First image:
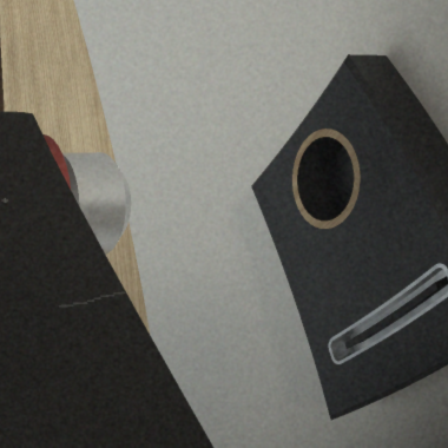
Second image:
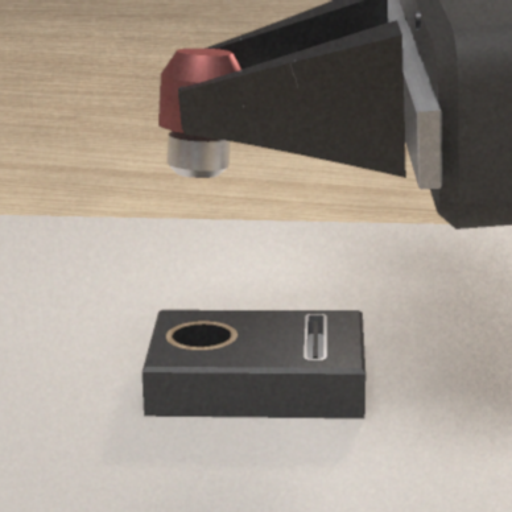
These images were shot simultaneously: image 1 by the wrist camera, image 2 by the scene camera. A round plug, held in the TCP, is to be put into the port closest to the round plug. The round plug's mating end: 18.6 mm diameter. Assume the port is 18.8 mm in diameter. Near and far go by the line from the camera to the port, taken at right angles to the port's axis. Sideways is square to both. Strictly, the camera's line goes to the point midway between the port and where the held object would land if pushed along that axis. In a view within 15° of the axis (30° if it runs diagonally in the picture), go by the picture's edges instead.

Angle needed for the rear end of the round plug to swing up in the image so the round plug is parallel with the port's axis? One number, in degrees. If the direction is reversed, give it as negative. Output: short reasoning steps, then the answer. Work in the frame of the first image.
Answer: Tip at [112, 203]
10 mm back along its center line: [61, 205]
If it were straight, that would be at [58, 204]
The difference has a component of 1.0 px down in the image
At about 5.69 px/mm, that's 1.0 / 5.69 = 0.2 mm
Its rear end leans asin(0.2 / 10) = 1° that way, so its tip points up in the image
Answer: 1
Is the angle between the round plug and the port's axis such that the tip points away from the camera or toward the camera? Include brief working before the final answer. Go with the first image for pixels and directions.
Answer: Tip at [112, 203]
10 mm back along its center line: [61, 205]
If it were straight, that would be at [58, 204]
The difference has a component of 2.1 px toward the camera
At about 1.74 px/mm, that's 2.1 / 1.74 = 1.2 mm
Its rear end leans asin(1.2 / 10) = 7° that way, so its tip points away from the camera
Answer: away
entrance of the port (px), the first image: [324, 179]
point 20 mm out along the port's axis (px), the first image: [258, 188]
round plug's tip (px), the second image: [197, 173]
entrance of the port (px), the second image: [201, 335]
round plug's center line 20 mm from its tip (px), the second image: [201, 106]
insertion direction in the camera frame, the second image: [0.04, 0.91, 0.41]
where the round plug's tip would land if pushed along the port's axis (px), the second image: [202, 336]
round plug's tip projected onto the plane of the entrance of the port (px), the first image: [322, 182]
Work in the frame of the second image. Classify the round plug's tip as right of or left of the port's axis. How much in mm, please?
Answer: 0.2 mm right
